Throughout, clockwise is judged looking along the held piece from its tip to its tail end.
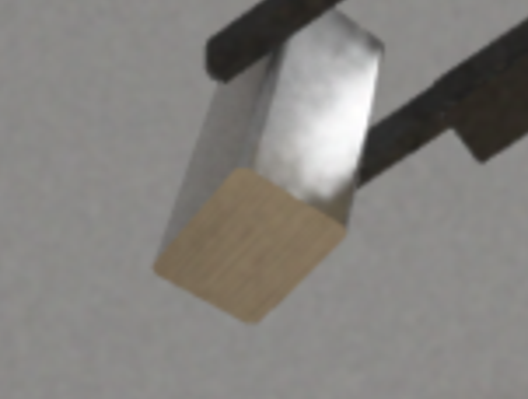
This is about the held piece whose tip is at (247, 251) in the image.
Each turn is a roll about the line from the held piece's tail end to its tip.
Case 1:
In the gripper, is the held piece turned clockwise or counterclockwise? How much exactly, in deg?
Counterclockwise, 19°
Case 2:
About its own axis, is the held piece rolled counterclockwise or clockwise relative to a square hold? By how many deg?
Counterclockwise, 19°
